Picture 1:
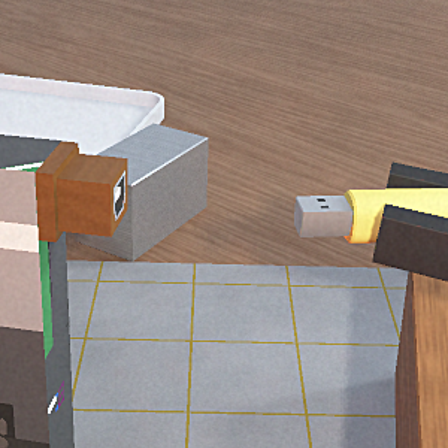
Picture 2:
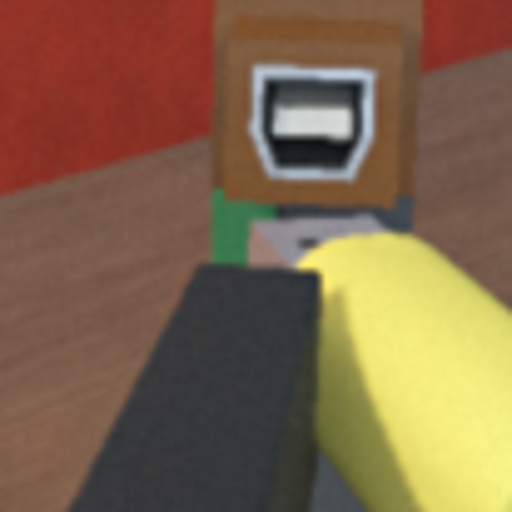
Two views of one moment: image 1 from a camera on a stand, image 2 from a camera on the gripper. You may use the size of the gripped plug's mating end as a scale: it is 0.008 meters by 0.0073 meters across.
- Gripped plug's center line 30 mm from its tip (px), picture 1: [420, 214]
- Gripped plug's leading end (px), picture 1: [298, 217]
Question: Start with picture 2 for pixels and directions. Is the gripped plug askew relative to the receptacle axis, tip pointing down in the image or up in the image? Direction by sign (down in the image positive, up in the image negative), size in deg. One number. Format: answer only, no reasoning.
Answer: -1
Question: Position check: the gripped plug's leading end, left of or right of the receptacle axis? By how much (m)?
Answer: Right, 0.0008 m
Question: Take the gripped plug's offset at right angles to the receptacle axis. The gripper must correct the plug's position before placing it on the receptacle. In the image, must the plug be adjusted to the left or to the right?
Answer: To the left
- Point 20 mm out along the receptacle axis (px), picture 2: [305, 178]
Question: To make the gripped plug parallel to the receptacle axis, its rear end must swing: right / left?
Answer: Left
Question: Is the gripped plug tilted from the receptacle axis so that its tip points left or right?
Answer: Left
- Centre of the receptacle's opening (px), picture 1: [119, 197]
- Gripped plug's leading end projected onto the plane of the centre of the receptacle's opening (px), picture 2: [321, 134]
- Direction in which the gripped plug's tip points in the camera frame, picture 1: [-0.99, 0.01, -0.14]
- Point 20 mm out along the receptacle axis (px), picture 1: [201, 205]
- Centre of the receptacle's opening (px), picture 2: [312, 123]
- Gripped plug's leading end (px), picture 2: [308, 273]
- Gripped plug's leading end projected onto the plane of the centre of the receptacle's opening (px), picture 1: [120, 198]
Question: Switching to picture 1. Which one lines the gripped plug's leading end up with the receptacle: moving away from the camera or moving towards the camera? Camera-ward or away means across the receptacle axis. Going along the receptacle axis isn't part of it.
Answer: Towards
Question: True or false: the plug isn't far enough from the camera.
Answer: False
